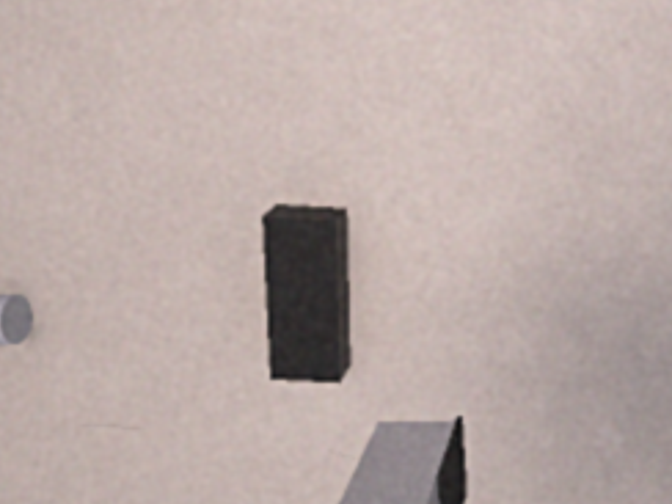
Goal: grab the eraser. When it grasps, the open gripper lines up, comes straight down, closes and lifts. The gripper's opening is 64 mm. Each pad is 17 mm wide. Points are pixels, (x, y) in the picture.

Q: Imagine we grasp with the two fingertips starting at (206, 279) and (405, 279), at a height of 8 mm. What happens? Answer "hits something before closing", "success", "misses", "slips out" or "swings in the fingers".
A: success
